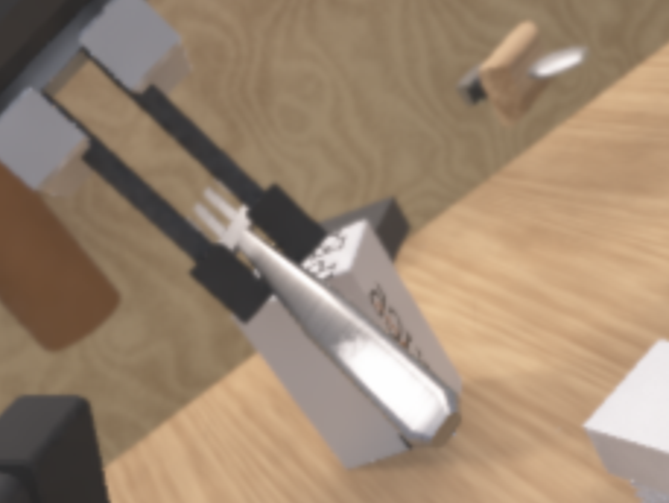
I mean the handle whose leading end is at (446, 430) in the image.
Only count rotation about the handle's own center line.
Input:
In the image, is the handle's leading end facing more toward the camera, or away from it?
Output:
toward
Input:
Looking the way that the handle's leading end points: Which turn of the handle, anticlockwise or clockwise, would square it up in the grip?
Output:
anticlockwise
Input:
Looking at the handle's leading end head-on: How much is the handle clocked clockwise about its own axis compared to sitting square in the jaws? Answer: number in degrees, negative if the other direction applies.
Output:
-9.7
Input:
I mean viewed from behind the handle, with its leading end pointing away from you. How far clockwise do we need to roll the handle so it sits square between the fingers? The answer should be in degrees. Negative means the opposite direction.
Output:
-9.7
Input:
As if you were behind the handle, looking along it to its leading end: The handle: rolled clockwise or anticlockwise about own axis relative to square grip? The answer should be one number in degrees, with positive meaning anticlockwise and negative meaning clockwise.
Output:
-9.7
